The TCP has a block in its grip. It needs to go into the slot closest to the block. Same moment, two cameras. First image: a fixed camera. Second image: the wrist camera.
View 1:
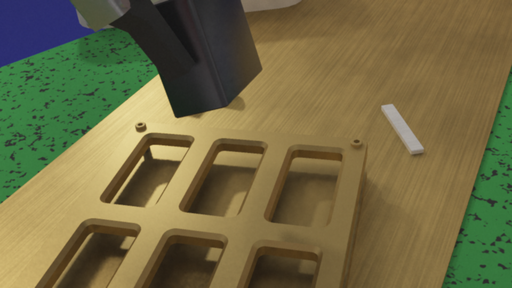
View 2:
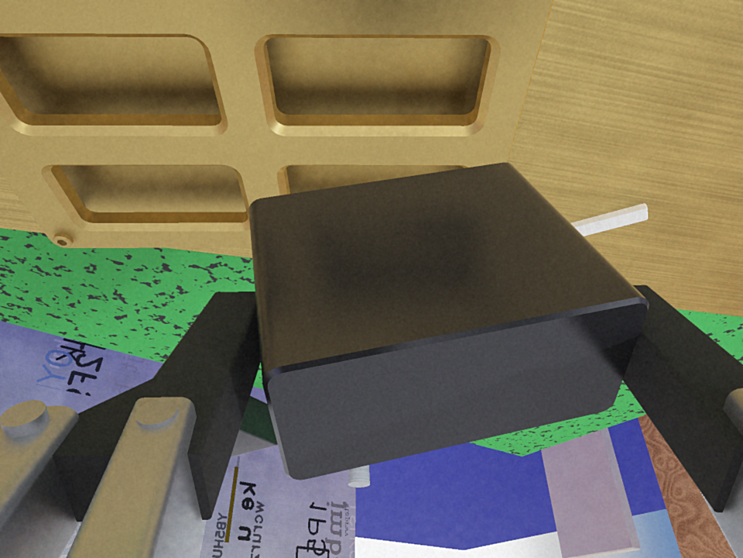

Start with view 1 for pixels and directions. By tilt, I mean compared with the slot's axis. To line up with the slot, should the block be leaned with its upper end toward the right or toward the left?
Its upper end should be leaned toward the right.

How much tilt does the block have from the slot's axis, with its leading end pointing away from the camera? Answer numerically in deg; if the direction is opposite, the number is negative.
-18

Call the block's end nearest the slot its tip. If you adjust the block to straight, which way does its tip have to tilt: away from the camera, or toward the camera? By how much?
Away from the camera, 18 degrees

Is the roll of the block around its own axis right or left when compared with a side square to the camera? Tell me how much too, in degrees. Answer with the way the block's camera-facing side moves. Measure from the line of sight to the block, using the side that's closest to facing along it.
left, 24°

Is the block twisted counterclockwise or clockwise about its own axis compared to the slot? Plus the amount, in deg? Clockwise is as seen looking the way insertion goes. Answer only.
counterclockwise, 1°
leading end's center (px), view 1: (222, 92)
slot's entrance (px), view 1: (225, 174)
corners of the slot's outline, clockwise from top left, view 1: (218, 139), (265, 143), (235, 215), (180, 208)
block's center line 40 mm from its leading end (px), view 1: (192, 5)
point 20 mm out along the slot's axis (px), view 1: (221, 140)
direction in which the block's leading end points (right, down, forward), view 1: [0.30, 0.90, 0.30]
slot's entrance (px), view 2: (377, 90)
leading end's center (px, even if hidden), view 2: (387, 231)
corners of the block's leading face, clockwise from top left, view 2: (249, 201), (512, 162), (500, 256), (270, 296)
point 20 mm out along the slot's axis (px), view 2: (378, 141)
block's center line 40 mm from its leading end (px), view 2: (449, 366)
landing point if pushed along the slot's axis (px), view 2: (382, 100)
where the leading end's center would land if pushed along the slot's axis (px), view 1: (233, 172)
